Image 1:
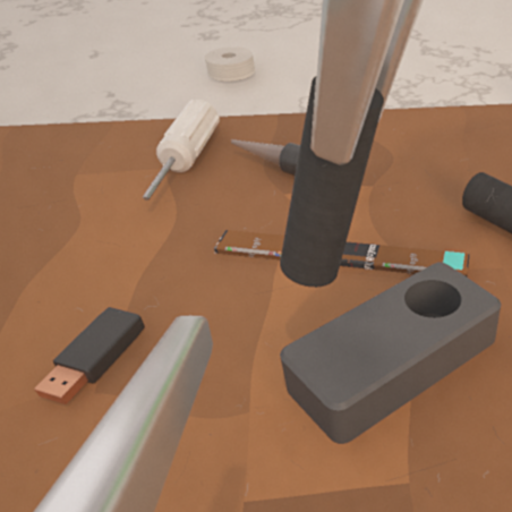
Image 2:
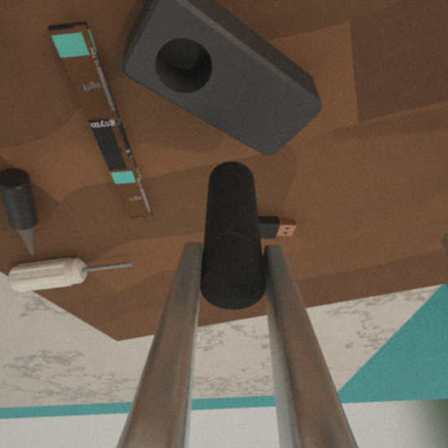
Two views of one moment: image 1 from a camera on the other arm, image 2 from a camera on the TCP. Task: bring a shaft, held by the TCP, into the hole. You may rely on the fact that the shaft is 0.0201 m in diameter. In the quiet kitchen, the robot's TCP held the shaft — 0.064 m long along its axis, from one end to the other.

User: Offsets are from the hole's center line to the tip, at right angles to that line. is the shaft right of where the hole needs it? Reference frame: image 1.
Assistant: no
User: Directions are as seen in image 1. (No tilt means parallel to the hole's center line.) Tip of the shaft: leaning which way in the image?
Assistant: Left
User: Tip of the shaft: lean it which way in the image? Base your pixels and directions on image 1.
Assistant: Right
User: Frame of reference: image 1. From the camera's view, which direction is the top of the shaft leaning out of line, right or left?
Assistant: Right
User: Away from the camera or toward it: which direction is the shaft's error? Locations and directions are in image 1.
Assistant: Toward the camera.
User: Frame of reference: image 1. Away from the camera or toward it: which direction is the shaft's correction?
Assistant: Away from the camera.
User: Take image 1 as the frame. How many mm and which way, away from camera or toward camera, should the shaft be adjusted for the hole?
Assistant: 6 mm away from the camera.
